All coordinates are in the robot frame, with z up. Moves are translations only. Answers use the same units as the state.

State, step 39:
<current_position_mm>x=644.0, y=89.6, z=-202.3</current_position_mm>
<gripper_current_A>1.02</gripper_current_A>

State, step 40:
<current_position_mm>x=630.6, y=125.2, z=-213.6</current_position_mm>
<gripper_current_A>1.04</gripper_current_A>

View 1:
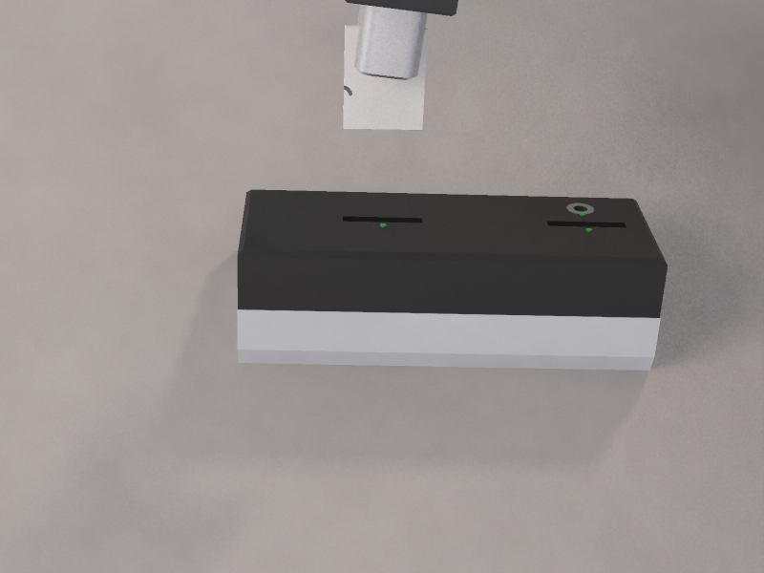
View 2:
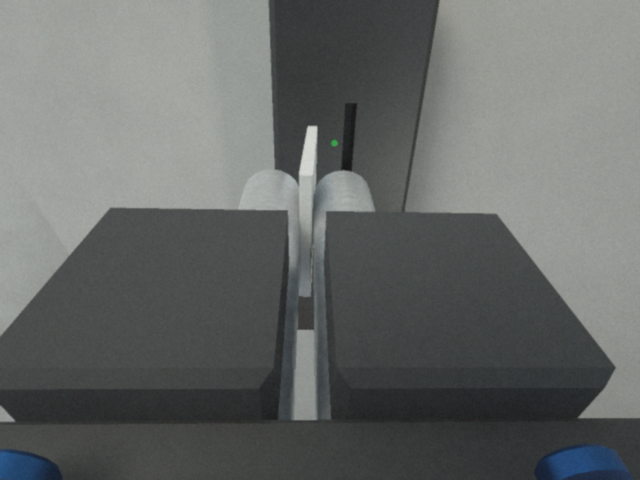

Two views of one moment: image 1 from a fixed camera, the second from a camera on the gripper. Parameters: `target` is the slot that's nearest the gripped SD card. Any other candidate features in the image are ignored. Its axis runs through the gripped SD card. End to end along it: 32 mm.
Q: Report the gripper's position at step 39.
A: x=644.0, y=89.6, z=-202.3
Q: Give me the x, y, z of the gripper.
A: x=630.6, y=125.2, z=-213.6
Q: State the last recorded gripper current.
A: 1.04 A
